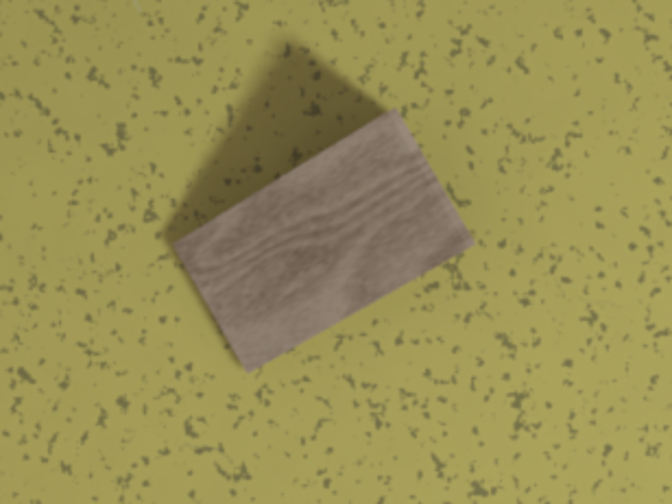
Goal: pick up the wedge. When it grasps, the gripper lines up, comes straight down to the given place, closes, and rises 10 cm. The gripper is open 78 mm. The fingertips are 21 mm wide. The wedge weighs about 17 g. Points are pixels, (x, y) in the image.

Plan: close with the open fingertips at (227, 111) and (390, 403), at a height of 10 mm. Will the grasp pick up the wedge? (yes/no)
yes
